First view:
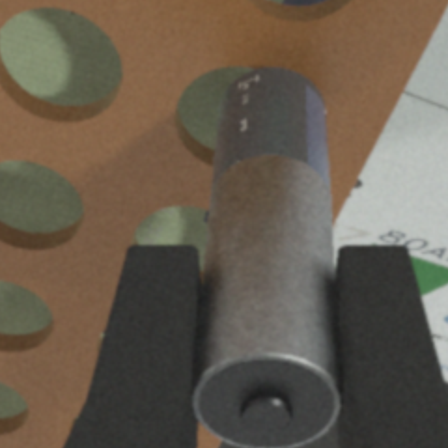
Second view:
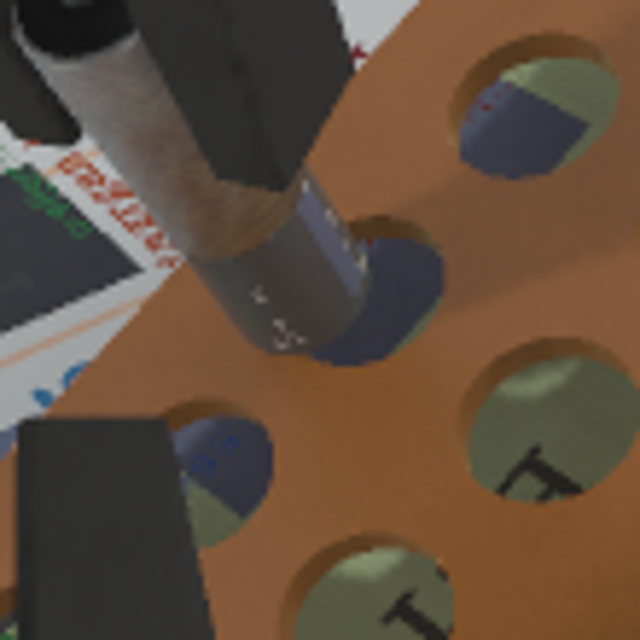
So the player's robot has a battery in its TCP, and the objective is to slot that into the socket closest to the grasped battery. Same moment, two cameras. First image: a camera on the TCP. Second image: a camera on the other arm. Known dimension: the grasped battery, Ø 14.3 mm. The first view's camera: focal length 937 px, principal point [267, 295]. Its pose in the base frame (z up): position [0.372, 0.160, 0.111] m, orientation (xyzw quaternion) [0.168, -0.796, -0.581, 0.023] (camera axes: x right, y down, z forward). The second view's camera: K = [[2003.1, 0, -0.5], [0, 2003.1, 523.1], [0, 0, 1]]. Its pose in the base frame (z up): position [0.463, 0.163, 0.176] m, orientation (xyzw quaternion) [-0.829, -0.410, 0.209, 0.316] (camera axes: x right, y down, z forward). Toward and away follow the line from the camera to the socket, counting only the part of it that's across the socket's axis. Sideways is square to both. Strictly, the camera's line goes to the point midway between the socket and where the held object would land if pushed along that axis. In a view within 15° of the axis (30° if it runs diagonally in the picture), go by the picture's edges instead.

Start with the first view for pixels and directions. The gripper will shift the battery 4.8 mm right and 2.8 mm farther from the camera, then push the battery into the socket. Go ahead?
No. That move goes the wrong way. Shift the battery 4.8 mm left and 2.8 mm farther from the camera. Then slide it straight in.
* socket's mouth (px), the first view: [236, 121]
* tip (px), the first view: [272, 113]
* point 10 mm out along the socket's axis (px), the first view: [234, 164]
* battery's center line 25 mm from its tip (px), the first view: [270, 235]
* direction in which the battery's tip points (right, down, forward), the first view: [0.01, -0.69, 0.72]
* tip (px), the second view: [300, 292]
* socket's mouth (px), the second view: [362, 290]
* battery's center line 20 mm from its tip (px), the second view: [227, 187]
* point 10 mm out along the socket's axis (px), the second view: [328, 239]
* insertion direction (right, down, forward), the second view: [0.46, 0.39, 0.79]
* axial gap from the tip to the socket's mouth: 2.3 mm
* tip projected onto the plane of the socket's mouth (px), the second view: [308, 303]
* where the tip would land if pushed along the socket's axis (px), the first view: [272, 104]
